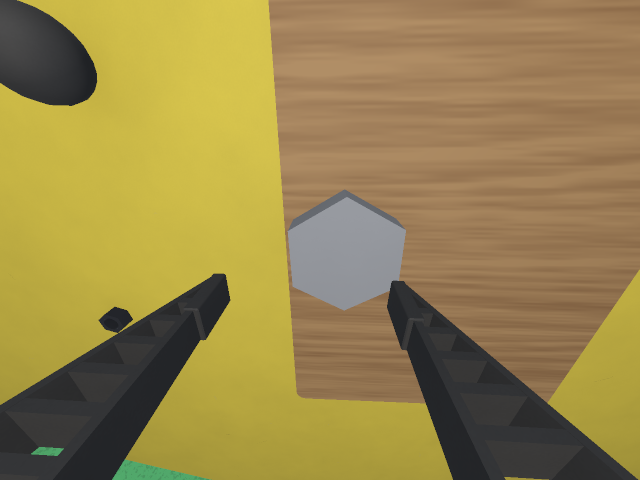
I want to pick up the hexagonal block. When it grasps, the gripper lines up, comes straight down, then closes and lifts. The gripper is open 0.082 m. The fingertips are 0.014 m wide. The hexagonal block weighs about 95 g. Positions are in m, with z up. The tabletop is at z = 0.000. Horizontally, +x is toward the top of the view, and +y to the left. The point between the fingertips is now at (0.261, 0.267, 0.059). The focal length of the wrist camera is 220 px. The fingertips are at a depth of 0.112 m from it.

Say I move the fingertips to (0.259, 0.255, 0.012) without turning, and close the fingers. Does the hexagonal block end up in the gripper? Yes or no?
No
